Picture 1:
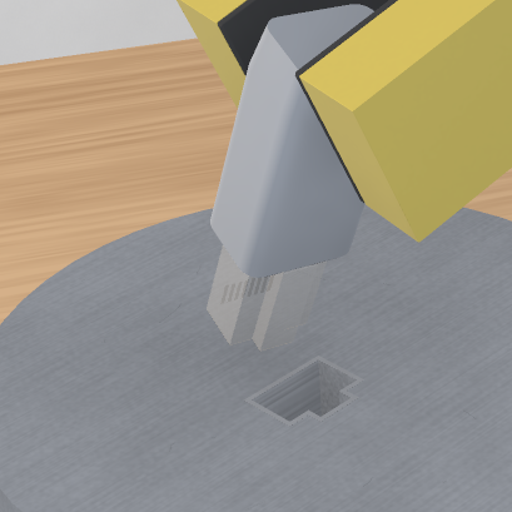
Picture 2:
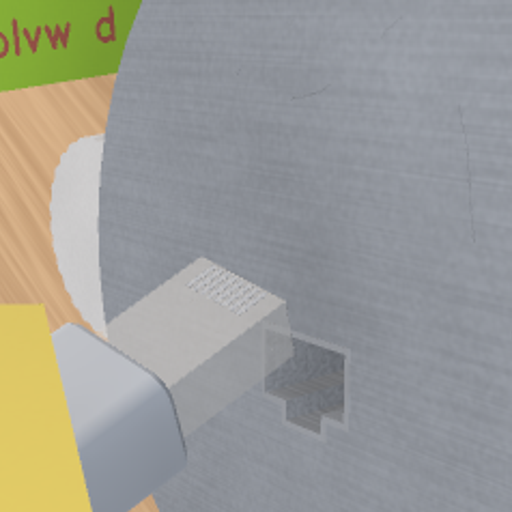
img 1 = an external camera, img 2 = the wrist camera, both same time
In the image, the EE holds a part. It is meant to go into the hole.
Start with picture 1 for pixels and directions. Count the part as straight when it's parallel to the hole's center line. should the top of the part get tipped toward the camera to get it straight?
no
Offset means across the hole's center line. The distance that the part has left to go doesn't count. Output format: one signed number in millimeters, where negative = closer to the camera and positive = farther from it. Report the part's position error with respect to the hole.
7
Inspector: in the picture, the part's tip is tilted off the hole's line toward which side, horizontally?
Left
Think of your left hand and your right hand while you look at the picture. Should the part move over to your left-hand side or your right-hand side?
It should move over to the right-hand side.
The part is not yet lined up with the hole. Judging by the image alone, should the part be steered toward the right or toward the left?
Toward the right
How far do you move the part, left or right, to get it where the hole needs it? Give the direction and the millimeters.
6 mm right
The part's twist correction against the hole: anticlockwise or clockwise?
The twist correction is anticlockwise.
